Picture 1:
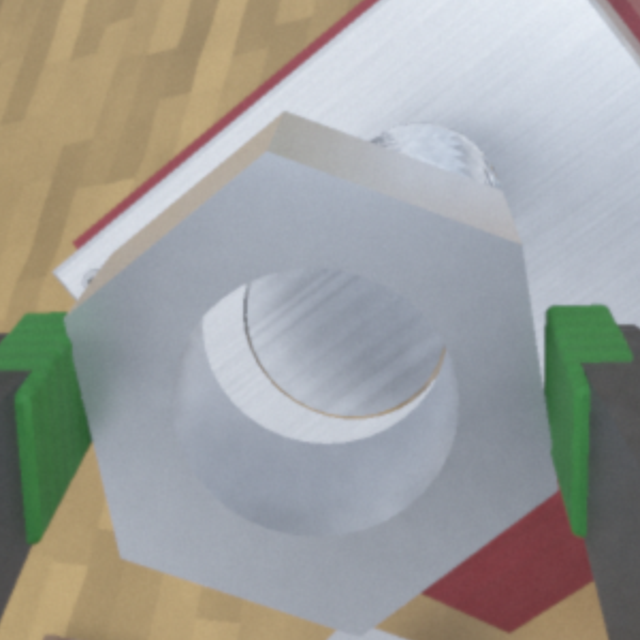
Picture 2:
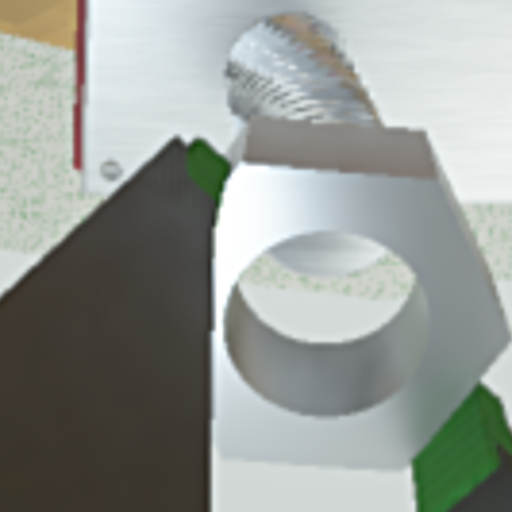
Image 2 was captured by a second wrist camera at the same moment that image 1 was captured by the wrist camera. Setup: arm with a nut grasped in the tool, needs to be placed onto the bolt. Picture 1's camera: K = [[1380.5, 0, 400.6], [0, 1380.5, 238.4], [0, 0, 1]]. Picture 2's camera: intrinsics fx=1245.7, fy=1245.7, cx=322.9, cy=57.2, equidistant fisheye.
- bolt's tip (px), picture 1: (344, 322)
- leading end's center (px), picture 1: (325, 329)
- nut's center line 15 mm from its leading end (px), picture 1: (318, 383)
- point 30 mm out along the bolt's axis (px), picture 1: (273, 433)
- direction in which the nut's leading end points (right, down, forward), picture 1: [-0.01, -0.25, 0.97]
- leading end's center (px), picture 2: (325, 261)
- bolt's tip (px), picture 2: (332, 209)
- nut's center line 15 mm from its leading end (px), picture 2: (325, 308)
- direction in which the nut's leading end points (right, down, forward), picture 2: [0.00, -0.23, 0.97]
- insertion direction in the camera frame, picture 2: [-0.14, -0.33, 0.93]
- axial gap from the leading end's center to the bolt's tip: 11 mm
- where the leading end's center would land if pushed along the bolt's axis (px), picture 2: (314, 222)
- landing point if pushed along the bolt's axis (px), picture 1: (349, 294)
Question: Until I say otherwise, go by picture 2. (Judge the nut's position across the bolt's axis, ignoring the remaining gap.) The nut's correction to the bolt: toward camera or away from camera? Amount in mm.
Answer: Toward camera, 1 mm.
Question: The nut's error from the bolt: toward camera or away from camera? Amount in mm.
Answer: Away from camera, 1 mm.
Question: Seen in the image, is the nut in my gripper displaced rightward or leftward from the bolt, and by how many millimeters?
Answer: Leftward, 3 mm
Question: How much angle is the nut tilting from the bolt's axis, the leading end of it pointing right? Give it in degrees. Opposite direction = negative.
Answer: 6
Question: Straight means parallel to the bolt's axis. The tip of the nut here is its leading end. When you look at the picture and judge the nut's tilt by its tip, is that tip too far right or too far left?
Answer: The tip is too far right.
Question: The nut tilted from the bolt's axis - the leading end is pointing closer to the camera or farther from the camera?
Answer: farther
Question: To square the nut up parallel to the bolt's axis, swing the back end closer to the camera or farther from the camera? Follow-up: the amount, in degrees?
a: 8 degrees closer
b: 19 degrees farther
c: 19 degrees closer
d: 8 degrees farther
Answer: d
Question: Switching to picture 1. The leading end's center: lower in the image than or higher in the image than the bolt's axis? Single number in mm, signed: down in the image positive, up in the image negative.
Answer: -3
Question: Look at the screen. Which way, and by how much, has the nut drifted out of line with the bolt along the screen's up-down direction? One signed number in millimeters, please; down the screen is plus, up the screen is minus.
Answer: -3 mm
